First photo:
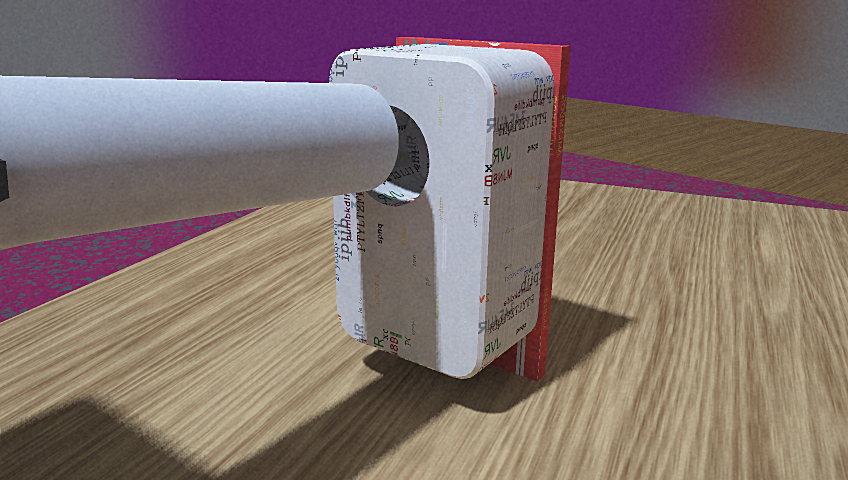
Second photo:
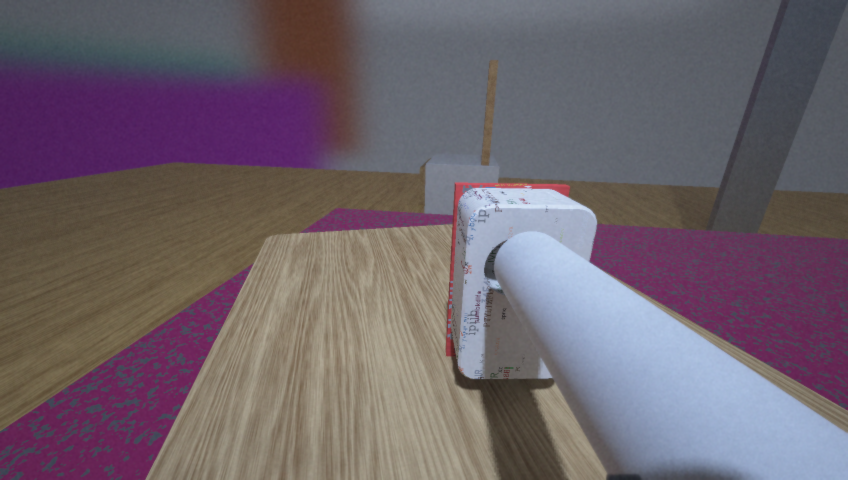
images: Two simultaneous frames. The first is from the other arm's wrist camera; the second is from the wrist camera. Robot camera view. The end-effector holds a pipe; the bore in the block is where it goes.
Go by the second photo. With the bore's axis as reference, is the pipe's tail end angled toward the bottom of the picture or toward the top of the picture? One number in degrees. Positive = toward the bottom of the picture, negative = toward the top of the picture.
-6

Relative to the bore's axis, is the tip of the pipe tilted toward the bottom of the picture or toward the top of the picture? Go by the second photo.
Down
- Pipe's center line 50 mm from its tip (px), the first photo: (193, 149)
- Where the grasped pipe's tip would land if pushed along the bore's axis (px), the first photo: (388, 131)
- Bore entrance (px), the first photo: (387, 156)
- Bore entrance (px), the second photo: (516, 267)
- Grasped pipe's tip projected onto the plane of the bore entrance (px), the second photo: (519, 253)
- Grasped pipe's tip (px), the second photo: (529, 265)
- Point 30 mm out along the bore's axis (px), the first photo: (312, 176)

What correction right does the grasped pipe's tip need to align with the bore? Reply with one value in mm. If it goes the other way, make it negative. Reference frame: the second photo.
-1

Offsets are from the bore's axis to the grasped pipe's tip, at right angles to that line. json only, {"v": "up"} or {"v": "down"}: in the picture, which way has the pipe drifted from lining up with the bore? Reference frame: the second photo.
{"v": "up"}
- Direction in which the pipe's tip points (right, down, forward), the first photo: [0.61, -0.16, 0.78]
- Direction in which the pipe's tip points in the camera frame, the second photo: [0.00, -0.25, 0.97]
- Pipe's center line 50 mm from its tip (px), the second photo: (587, 328)
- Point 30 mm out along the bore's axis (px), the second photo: (540, 303)

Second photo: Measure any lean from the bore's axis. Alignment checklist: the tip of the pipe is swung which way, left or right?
right

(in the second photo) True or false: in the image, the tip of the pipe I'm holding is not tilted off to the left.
True
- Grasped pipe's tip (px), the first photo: (357, 138)
